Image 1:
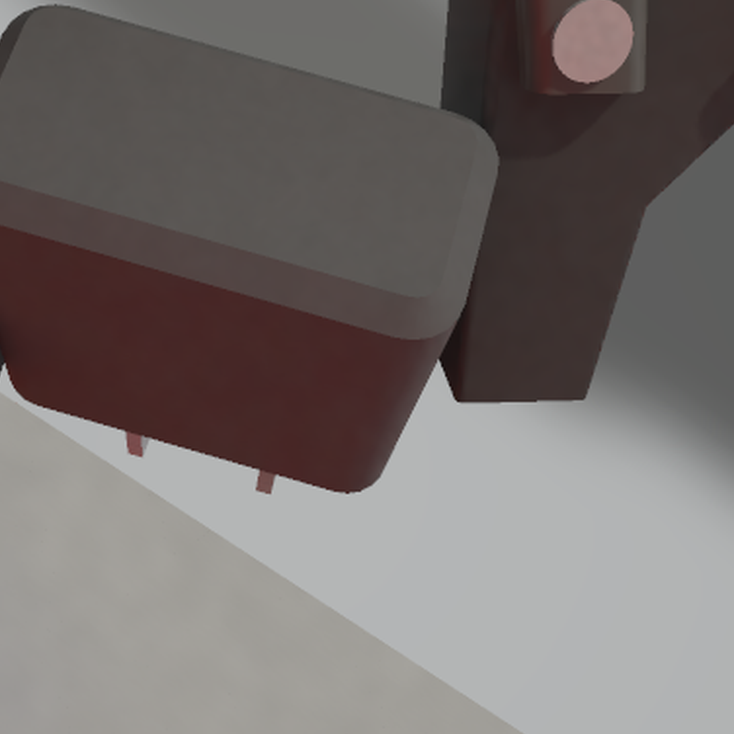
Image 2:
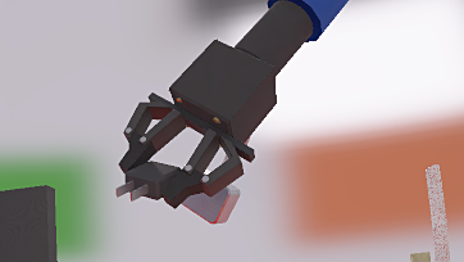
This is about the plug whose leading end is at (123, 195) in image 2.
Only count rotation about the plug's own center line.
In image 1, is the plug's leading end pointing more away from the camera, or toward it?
Away

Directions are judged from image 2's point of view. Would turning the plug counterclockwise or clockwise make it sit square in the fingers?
Clockwise

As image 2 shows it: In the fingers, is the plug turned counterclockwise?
Yes

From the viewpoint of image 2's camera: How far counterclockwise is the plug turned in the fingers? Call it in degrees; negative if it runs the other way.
18

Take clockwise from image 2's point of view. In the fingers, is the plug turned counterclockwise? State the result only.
Yes
